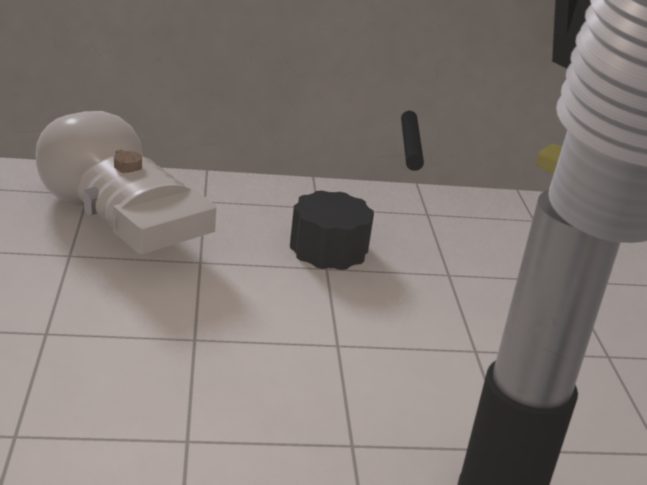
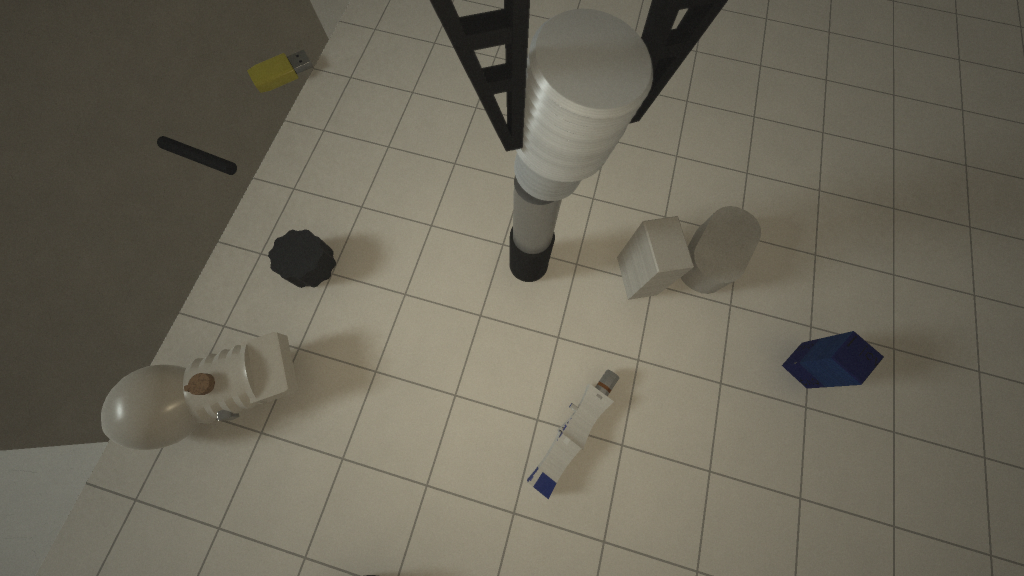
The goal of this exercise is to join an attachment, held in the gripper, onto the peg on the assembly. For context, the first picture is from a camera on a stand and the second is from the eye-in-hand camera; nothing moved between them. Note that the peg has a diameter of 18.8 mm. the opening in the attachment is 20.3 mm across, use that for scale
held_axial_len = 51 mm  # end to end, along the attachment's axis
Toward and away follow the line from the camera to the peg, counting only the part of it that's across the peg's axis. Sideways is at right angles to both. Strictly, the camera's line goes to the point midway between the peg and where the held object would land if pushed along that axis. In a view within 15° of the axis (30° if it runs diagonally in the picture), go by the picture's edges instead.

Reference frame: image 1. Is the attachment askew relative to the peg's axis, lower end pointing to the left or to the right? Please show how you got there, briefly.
Lower end at (607,206)
20 mm back along its center line: (637,124)
If it were straight, that would be at (634,117)
The difference has a component of 4.4 px to the right
At about 5.32 px/mm, that's 4.4 / 5.32 = 0.8 mm
Its upper end leans asin(0.8 / 20) = 2° that way, so its lower end points to the left
=> Left

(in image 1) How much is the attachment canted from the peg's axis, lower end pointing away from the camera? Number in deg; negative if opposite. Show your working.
Lower end at (607,206)
20 mm back along its center line: (637,124)
If it were straight, that would be at (634,117)
The difference has a component of 4.5 px nearer to the camera
At about 1.76 px/mm, that's 4.5 / 1.76 = 2.6 mm
Its upper end leans asin(2.6 / 20) = 7° that way, so its lower end points further from the camera
=> 7

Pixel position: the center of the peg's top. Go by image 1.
(582,208)

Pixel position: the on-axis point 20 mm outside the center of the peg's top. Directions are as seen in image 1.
(607,121)

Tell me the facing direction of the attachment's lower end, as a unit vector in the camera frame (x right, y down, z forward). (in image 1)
[-0.10, 0.78, 0.62]

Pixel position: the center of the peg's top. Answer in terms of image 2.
(539,181)

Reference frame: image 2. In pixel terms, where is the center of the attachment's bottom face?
(547,170)

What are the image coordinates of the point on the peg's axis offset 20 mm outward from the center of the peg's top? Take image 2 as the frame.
(544,147)

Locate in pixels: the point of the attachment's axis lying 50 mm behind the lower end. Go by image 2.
(593,60)

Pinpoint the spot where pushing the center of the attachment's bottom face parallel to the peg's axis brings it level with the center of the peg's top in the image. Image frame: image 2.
(547,172)

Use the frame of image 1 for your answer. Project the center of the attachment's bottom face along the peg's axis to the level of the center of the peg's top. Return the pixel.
(605,213)
